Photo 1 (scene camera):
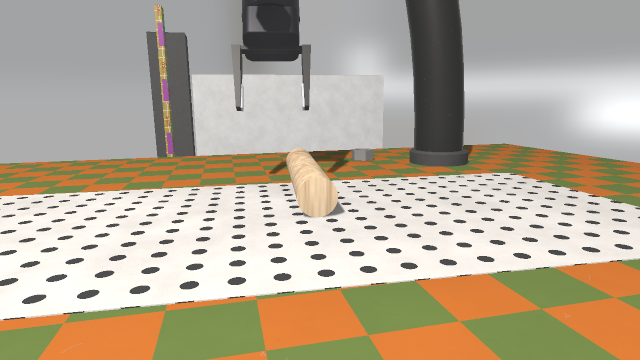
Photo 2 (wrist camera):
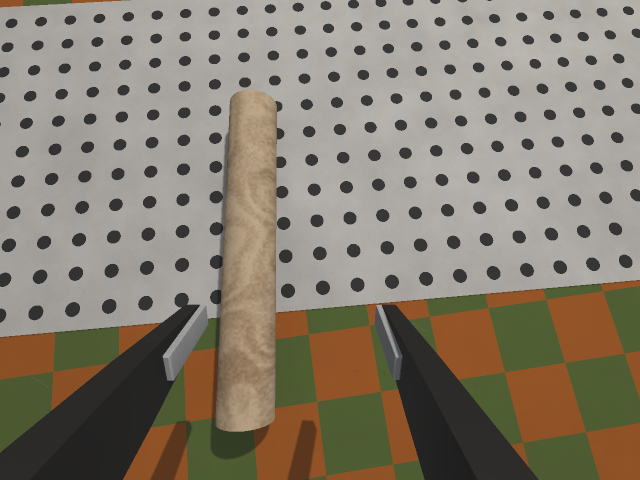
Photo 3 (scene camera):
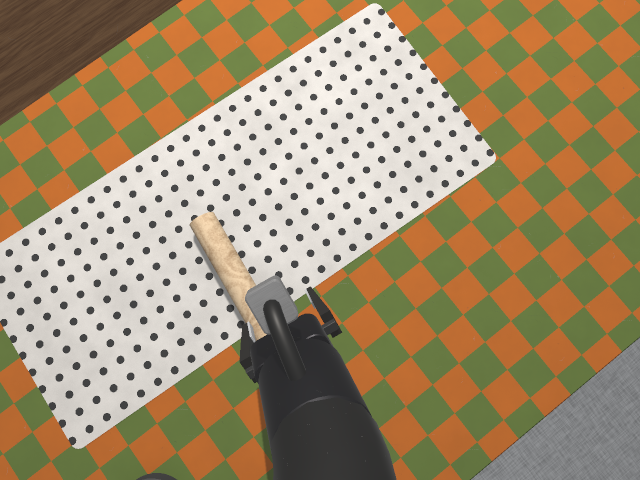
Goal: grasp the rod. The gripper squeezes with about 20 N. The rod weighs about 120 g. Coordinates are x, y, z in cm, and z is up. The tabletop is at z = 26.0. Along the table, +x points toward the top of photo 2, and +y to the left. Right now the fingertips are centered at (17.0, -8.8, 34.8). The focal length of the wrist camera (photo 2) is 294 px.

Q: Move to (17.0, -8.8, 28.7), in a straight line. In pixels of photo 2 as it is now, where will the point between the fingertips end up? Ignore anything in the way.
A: (299, 311)

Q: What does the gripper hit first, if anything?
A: The rod

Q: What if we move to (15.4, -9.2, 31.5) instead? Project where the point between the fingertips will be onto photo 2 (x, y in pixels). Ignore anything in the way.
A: (302, 343)

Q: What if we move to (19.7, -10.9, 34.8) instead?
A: (341, 249)

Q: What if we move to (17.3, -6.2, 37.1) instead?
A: (207, 307)

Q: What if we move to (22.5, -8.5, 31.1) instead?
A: (292, 214)

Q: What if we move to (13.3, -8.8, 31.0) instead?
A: (296, 386)

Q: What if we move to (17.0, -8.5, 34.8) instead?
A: (282, 314)

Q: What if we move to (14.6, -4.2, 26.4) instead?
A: (231, 346)

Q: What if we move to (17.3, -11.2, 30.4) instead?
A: (339, 305)
